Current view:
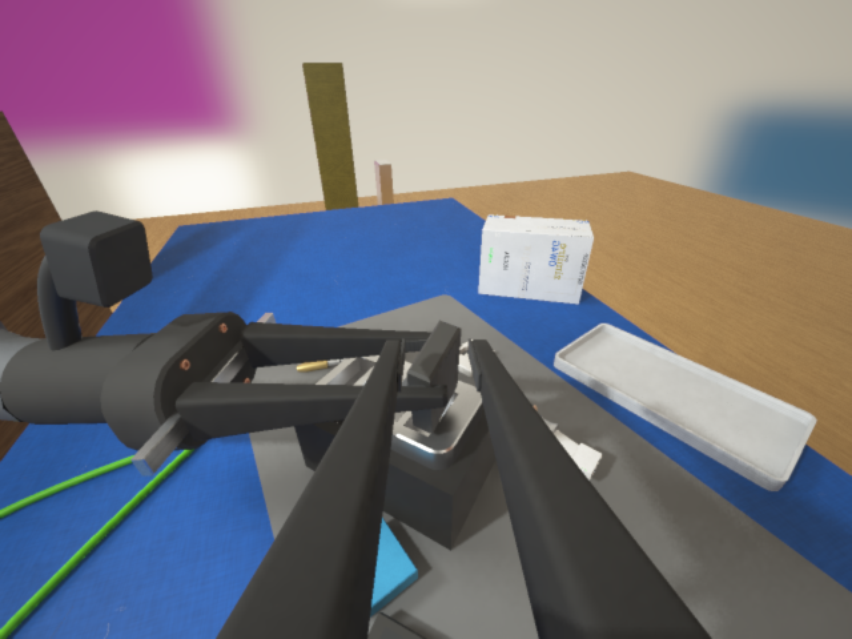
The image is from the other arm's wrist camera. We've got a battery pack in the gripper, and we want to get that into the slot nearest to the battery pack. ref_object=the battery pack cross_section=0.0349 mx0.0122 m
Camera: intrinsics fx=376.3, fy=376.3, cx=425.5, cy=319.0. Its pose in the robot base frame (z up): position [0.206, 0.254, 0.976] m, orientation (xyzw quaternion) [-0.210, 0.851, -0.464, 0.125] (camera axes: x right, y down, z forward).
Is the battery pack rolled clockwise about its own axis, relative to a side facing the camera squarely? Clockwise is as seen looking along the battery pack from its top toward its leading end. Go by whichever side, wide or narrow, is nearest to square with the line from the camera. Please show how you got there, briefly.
Across its leading end, its midline runs from (429, 402) to (443, 409)
Square to the camera, that would run from (428, 406) to (443, 405)
So it's rolled about 27° clockwise
=> yes
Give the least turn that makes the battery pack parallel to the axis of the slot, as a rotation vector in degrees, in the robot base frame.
[16, 8, 0]
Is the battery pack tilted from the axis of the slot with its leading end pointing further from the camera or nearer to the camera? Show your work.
Leading end at (436, 406)
50 mm back along its center line: (435, 359)
If it were straight, that would be at (435, 337)
The difference has a component of 17.7 px nearer to the camera
At about 1.18 px/mm, that's 17.7 / 1.18 = 15.0 mm
Its top leans asin(15.0 / 50) = 17° that way, so its leading end points further from the camera
=> further
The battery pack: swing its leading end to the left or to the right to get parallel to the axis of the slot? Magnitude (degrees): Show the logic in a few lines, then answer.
Leading end at (436, 406)
50 mm back along its center line: (435, 359)
If it were straight, that would be at (435, 337)
The difference has a component of 0.7 px to the left
At about 1.95 px/mm, that's 0.7 / 1.95 = 0.4 mm
Its top leans asin(0.4 / 50) = 0° that way
=> 0°
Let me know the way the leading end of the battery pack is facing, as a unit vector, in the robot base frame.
[0.13, -0.27, -0.95]
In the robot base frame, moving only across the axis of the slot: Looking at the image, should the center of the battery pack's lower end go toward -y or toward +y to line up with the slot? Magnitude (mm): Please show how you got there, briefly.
Move to the right ≈ -2.3 mm, along [-0.89, -0.46, 0.00]
Move further from the camera ≈ 4.8 mm, along [0.46, -0.89, 0.00]
y: -2.3 × -0.46 + 4.8 × -0.89 = -3.2 mm
=> -y, 3.2 mm
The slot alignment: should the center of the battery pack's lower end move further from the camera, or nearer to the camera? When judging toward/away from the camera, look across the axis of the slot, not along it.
further
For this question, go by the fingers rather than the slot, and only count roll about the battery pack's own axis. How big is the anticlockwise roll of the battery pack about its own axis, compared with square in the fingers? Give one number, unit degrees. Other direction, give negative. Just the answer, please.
-23
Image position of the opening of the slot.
(432, 408)
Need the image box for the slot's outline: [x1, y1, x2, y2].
[403, 385, 458, 436]
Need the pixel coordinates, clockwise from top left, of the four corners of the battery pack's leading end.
(440, 382), (454, 387), (431, 432), (416, 425)
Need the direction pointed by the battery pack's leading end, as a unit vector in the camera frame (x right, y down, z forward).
[0.03, 0.64, 0.77]
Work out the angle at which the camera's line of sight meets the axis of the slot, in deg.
44°
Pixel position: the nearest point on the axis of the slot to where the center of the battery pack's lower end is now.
(432, 400)
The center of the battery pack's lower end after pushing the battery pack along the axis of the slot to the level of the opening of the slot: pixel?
(436, 414)
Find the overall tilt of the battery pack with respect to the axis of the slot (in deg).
17°
